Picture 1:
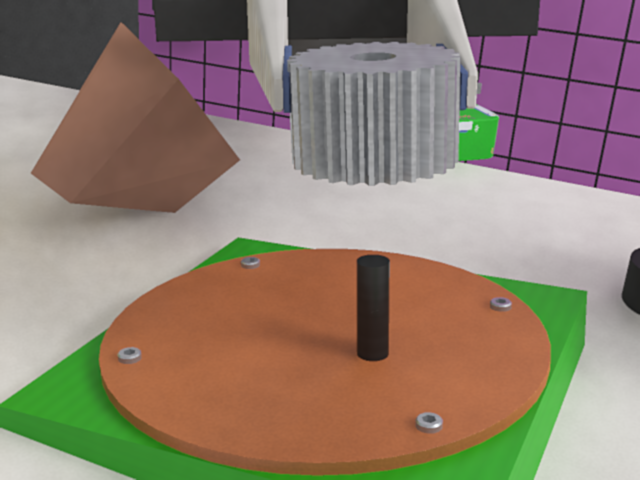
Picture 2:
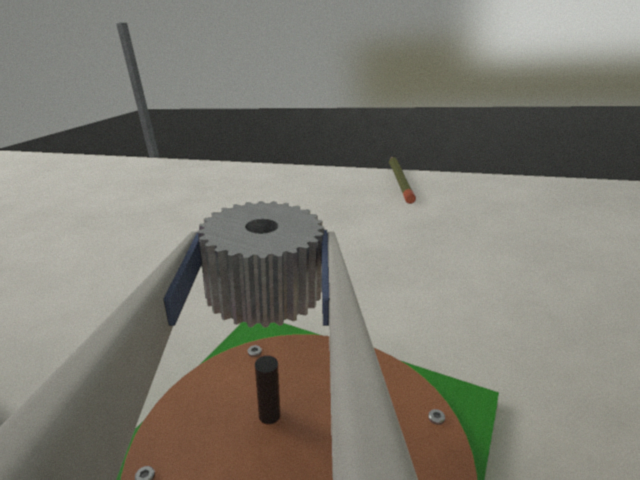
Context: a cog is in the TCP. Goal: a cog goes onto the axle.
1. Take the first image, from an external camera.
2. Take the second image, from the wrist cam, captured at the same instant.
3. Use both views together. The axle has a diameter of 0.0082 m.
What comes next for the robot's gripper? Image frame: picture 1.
Shift the cog 5.1 mm further from the camera. Then push it straight on.
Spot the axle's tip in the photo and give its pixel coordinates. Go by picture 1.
[373, 260]
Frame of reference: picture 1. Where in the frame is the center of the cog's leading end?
[374, 160]
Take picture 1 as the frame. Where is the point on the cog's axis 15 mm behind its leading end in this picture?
[373, 95]
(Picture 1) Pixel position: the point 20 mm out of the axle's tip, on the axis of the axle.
[373, 183]
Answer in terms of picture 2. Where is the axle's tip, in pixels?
[266, 363]
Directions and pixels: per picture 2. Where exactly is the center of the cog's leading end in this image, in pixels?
[264, 290]
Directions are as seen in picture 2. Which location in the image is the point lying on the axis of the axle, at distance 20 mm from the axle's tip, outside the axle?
[263, 317]
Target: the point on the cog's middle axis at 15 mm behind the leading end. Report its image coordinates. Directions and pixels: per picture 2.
[262, 250]
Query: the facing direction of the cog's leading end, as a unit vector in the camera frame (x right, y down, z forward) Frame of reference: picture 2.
[-0.03, 0.88, 0.48]
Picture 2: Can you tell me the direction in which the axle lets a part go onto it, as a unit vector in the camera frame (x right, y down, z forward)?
[-0.01, 0.88, 0.48]
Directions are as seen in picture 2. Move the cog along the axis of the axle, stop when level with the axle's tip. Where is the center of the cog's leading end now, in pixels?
[268, 353]
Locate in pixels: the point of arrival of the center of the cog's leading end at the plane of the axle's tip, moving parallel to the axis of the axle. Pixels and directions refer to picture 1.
[374, 268]
